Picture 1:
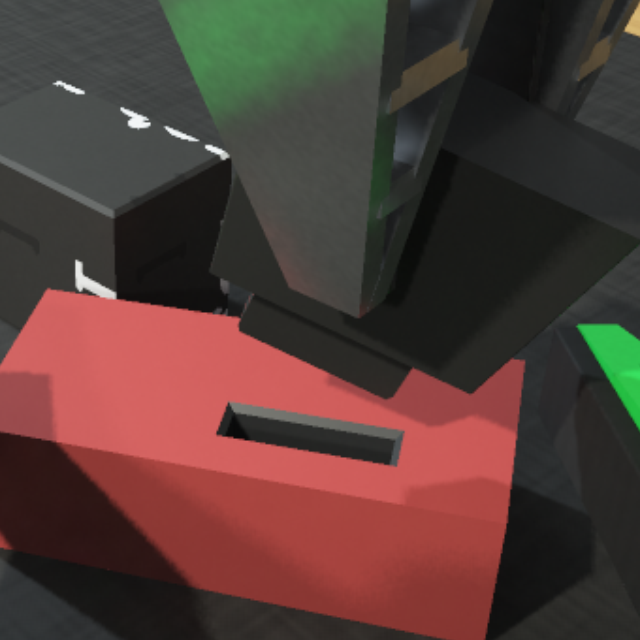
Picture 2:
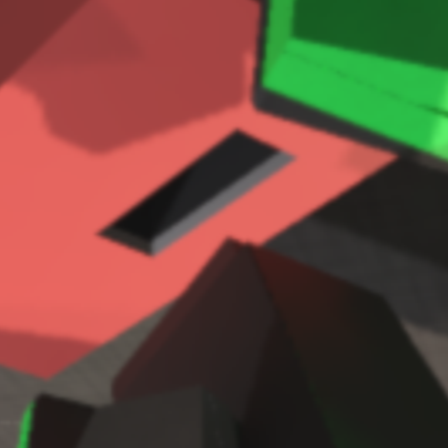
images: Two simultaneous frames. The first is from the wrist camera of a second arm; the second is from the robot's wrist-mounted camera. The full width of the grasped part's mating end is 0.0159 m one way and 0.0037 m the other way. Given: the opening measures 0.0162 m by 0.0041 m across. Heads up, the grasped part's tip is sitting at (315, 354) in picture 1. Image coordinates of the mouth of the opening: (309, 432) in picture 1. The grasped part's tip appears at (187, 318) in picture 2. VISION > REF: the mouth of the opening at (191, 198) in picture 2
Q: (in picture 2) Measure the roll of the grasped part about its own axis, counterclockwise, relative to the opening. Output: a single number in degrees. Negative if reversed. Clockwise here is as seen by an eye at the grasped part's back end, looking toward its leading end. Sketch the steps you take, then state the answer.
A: Across its leading end, its midline runs from (167, 310) to (207, 325)
Matched to the opening, that would run from (167, 310) to (206, 325)
So it's rolled about 1° counterclockwise
Answer: +1

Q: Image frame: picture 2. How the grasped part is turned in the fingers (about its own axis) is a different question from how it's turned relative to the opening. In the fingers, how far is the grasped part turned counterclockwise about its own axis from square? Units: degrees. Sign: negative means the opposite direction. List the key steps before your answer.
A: Across its leading end, its midline runs from (167, 310) to (207, 325)
Square in the fingers, that would run from (174, 304) to (199, 331)
So it's rolled about 25° counterclockwise
Answer: +25

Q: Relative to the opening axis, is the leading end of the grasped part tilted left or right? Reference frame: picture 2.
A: left

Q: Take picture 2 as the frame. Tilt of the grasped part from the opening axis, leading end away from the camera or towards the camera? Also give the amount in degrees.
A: 17° away

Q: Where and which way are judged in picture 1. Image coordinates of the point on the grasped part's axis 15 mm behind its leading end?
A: (386, 235)

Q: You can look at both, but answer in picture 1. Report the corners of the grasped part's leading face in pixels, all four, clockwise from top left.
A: (246, 310), (390, 377), (385, 399), (239, 331)

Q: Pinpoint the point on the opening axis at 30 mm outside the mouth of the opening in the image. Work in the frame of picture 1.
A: (329, 163)

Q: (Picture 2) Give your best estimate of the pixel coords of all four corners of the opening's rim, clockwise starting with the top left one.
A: (107, 233), (238, 136), (284, 158), (150, 251)

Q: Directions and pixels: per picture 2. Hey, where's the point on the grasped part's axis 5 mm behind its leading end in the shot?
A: (200, 369)

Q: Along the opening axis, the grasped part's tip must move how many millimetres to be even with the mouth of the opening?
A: 9.6 mm

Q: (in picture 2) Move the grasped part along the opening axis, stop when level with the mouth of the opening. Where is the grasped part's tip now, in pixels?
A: (191, 198)

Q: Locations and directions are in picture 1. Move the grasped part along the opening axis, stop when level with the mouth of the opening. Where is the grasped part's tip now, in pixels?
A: (309, 432)

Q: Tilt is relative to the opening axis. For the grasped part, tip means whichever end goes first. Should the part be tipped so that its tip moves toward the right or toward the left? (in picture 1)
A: Its tip should move toward the right.

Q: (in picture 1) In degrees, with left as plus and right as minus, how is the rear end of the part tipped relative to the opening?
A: -21°
